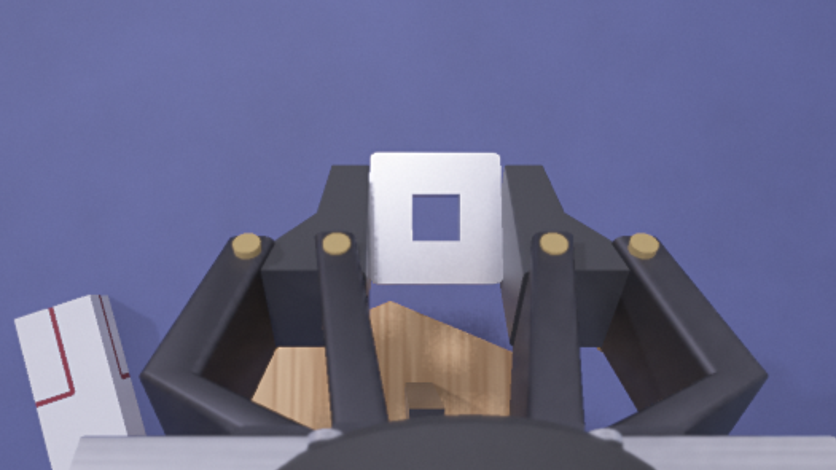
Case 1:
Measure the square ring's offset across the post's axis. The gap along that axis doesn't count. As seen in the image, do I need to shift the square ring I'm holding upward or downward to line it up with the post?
downward
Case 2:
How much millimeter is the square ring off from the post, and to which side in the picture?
1 mm to the right
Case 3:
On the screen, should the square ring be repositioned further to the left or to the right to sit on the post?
It should be repositioned further to the left.
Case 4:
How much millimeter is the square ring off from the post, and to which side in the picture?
1 mm to the right
